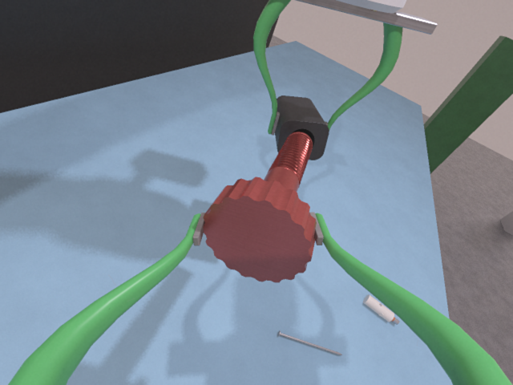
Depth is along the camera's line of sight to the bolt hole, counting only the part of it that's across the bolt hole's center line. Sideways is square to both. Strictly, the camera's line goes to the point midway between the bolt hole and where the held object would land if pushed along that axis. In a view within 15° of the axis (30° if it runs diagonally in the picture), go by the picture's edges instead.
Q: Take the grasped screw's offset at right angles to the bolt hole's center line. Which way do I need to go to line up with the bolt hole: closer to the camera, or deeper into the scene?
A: Deeper into the scene.
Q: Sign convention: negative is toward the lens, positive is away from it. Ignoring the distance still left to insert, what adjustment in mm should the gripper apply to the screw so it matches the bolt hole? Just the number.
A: 4.9
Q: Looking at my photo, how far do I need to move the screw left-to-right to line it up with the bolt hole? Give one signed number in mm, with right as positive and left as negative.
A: +2.0 mm
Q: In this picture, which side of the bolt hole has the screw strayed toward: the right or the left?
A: It has strayed toward the left.
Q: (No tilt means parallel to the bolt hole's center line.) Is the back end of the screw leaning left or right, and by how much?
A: Left, 17°
